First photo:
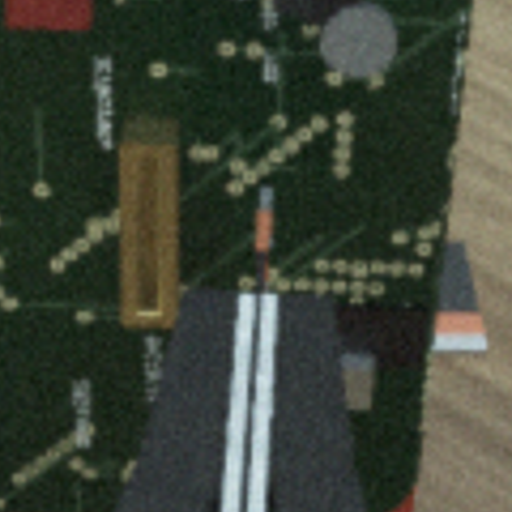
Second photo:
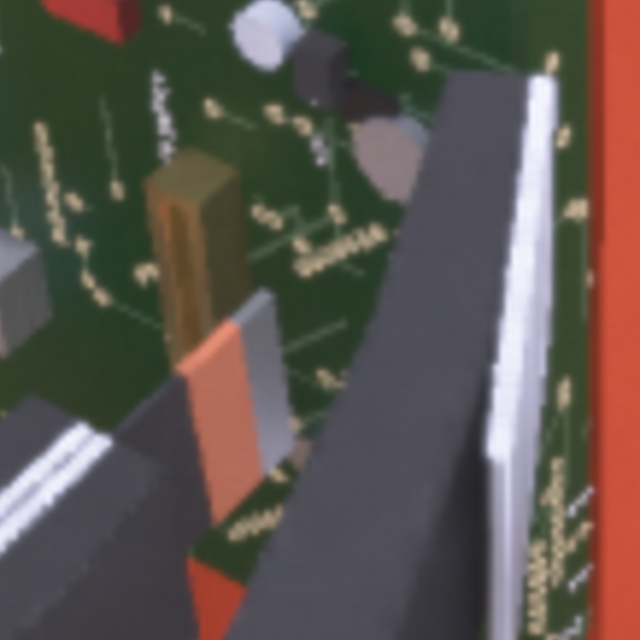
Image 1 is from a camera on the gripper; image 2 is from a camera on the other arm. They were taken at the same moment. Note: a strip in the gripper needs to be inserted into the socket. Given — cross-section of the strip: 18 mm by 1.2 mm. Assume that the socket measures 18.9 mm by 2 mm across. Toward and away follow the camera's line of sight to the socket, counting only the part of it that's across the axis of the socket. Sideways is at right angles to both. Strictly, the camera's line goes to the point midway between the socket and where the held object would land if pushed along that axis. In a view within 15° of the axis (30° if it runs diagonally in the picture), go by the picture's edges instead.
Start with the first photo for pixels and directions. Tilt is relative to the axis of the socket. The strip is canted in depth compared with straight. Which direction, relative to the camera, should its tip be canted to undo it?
Away from the camera
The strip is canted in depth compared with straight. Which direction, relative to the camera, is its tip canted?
Toward the camera
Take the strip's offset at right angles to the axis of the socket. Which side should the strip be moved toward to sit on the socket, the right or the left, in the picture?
left
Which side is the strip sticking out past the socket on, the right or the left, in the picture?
right
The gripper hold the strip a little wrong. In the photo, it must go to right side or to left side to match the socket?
Left side
